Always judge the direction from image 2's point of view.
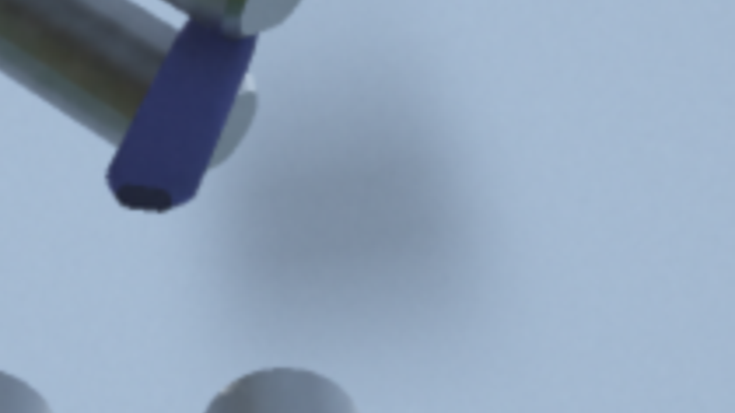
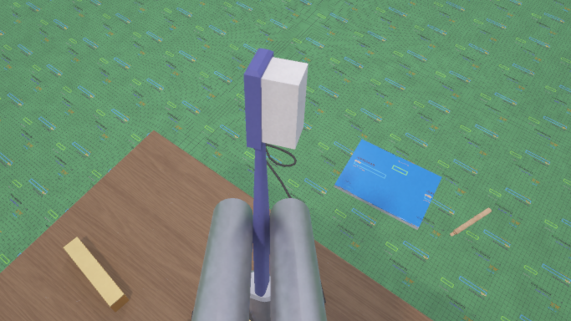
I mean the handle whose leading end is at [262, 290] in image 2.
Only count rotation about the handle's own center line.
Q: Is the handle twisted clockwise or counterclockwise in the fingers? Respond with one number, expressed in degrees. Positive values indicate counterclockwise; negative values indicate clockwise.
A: -17

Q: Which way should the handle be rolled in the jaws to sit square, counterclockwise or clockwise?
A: counterclockwise
